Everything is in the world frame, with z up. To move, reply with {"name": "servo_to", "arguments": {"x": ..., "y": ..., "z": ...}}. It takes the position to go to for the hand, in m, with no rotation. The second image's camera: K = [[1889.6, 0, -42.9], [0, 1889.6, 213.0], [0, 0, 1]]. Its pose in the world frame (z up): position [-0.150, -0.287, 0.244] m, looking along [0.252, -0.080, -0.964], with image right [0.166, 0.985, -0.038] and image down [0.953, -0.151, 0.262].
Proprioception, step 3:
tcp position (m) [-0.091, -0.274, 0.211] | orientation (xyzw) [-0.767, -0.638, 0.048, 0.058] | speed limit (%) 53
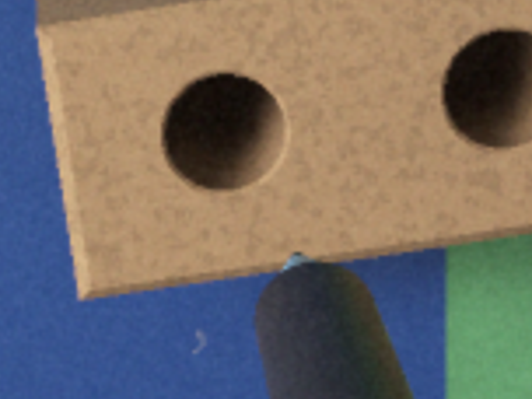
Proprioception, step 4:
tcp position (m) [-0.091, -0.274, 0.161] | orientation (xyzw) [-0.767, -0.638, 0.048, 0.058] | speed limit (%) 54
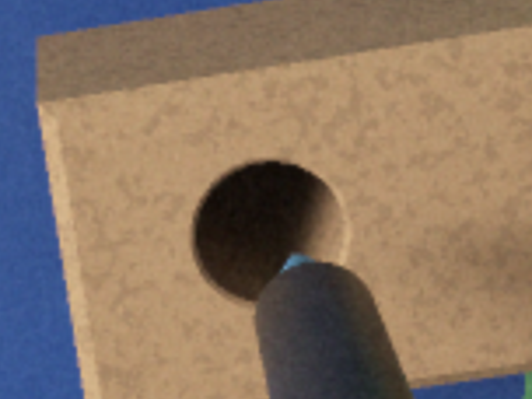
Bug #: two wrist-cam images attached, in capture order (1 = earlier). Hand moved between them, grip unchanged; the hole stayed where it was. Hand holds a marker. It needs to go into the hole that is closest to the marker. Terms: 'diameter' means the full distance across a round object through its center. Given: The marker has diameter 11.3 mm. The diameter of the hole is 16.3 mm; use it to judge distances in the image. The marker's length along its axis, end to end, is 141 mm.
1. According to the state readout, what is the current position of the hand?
[-0.091, -0.274, 0.161]

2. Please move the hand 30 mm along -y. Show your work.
Now at [-0.091, -0.274, 0.161]
Move by [0.000, -0.030, 0.000]
x: -0.091 + 0.000 = -0.091
y: -0.274 - 0.030 = -0.304
z: 0.161 + 0.000 = 0.161
So: {"name": "servo_to", "arguments": {"x": -0.091, "y": -0.304, "z": 0.161}}
